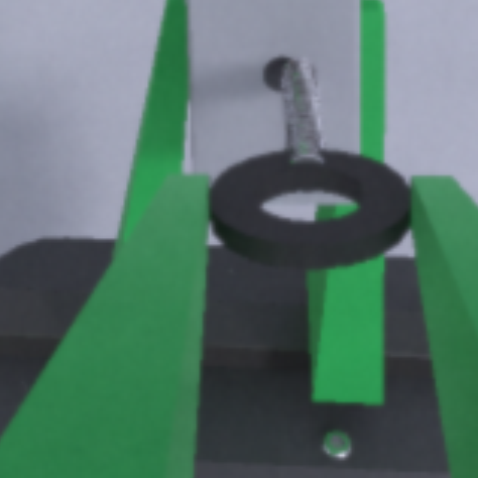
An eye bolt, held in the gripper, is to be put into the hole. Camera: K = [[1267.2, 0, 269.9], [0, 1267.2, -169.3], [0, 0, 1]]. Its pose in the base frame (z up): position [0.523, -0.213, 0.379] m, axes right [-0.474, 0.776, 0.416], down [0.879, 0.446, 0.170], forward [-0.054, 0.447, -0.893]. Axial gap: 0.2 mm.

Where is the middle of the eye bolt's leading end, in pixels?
(299,73)

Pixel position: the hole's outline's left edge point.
(262,75)

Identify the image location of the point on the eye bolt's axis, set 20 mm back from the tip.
(304,135)

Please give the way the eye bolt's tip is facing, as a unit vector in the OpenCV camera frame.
[-0.01, -0.19, 0.98]

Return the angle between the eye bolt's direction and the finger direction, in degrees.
0.2

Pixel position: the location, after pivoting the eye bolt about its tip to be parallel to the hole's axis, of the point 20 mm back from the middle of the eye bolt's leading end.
(304,135)

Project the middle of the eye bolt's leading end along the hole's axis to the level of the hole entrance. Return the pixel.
(299,73)

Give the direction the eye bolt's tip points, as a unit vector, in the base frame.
[-0.22, 0.35, -0.91]

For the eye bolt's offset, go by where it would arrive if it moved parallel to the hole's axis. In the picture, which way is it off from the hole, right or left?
right

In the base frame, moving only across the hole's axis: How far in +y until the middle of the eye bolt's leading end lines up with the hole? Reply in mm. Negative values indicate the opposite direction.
-2

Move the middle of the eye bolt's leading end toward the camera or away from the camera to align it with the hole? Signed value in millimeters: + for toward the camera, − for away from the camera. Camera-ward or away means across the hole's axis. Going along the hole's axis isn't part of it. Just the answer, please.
0
